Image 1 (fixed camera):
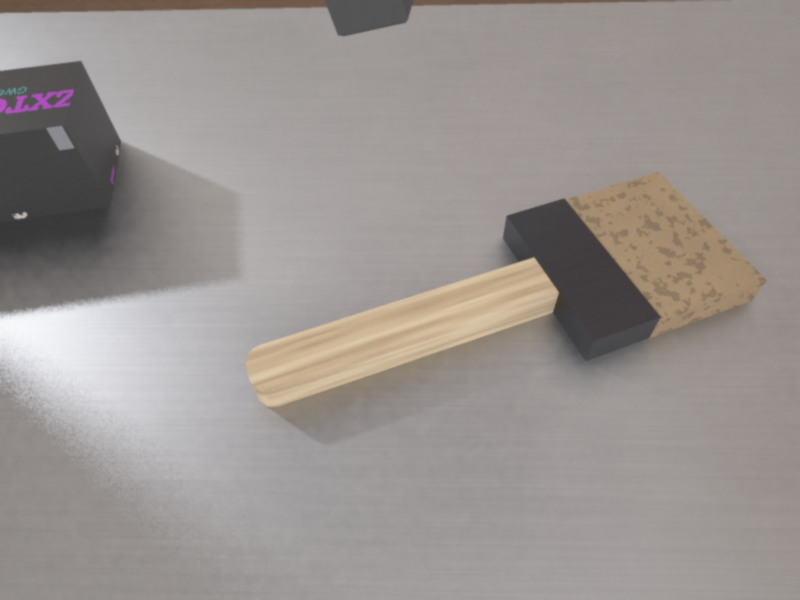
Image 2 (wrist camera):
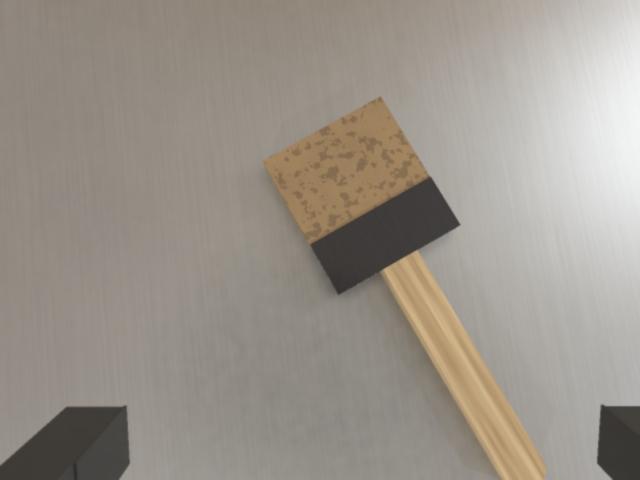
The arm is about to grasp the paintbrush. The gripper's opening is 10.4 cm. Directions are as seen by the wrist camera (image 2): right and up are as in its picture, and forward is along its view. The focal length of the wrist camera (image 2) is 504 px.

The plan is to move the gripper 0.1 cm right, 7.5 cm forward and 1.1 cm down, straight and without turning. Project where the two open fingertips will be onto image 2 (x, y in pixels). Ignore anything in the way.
(207, 384) and (487, 384)

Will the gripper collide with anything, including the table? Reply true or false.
false

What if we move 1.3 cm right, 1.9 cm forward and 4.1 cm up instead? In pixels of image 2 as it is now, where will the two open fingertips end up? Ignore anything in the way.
(205, 247) and (607, 245)
